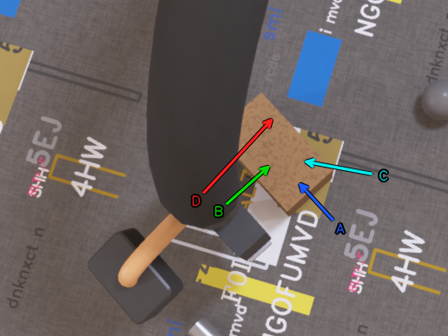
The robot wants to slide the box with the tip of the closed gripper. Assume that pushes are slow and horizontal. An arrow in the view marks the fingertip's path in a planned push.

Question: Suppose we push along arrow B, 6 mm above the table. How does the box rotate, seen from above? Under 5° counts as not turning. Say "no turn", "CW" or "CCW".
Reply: no turn
